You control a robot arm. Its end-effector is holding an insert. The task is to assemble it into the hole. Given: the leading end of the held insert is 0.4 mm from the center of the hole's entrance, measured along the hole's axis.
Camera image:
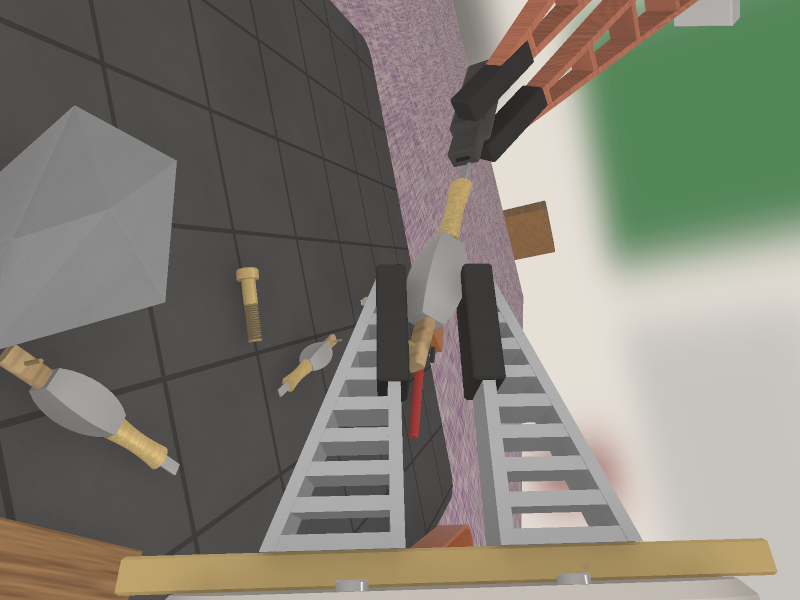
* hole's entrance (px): [462, 158]
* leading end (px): [466, 166]
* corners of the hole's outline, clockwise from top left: [454, 158], [469, 155], [471, 159], [456, 162]
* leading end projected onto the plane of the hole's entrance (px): [466, 165]
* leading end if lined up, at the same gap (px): [462, 159]
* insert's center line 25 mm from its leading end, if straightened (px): [449, 232]
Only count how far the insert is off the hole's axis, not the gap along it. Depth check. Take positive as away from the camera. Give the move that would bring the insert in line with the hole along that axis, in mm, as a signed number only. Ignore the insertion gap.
-2
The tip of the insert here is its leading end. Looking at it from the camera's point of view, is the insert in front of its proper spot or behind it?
behind
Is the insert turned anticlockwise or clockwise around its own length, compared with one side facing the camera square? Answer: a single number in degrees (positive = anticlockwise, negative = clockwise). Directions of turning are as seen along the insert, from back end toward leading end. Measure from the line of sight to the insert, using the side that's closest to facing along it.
-29
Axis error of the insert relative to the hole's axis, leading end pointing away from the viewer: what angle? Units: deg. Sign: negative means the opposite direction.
0
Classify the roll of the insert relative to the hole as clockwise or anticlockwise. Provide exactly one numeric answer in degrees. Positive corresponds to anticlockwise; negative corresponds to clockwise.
28
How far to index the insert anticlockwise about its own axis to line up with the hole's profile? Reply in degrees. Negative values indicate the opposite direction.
-28
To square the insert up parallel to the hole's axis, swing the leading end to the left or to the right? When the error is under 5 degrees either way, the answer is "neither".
neither
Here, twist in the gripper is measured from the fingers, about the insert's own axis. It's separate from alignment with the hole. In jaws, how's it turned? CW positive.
+32°
